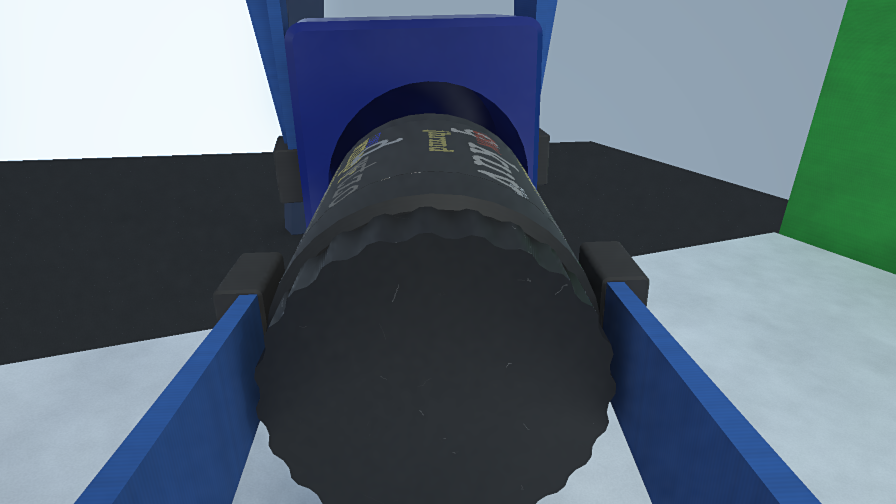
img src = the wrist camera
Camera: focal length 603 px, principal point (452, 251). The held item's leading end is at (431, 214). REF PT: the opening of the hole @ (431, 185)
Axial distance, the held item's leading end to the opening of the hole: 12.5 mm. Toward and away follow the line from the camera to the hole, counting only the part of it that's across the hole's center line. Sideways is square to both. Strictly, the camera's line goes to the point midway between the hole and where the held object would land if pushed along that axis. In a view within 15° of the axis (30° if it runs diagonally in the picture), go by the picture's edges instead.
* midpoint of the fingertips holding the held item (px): (433, 291)
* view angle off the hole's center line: 18°
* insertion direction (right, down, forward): [-0.18, -0.38, 0.91]
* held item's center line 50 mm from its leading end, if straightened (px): (464, 285)
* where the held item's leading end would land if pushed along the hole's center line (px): (425, 202)
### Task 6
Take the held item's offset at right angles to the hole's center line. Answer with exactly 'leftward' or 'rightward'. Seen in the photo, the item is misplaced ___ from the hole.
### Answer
leftward
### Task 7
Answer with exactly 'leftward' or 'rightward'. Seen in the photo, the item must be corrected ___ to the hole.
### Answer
rightward
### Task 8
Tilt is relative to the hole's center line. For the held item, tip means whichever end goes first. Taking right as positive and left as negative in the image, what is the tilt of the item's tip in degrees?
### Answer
7°
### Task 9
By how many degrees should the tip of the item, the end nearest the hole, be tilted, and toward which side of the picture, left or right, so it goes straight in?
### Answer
7° to the left
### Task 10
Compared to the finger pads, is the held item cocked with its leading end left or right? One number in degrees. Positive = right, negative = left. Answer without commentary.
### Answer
0
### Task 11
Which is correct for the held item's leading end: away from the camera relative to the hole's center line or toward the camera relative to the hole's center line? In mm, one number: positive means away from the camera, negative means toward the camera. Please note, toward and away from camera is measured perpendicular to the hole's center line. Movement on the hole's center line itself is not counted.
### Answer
4
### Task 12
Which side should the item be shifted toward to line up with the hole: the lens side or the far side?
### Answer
the lens side
